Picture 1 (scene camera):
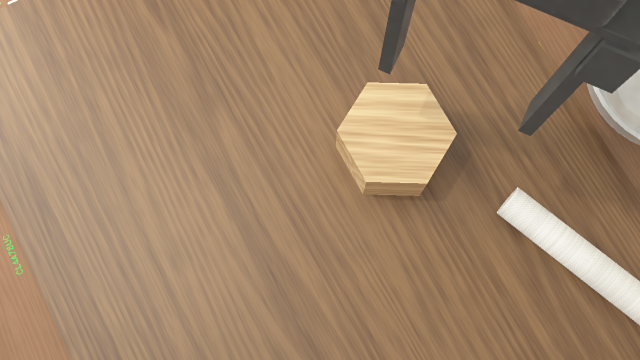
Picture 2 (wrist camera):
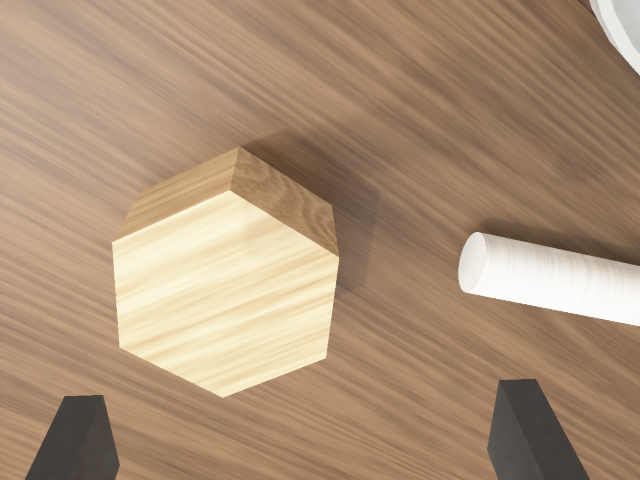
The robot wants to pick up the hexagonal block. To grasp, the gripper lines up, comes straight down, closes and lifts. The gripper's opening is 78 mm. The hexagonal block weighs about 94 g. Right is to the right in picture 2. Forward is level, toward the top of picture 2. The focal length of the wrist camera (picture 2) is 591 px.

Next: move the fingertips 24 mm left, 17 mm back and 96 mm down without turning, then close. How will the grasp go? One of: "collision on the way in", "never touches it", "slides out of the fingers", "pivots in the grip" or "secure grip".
secure grip

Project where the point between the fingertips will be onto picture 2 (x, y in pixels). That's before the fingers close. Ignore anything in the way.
[231, 260]

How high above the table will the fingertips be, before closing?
11 mm
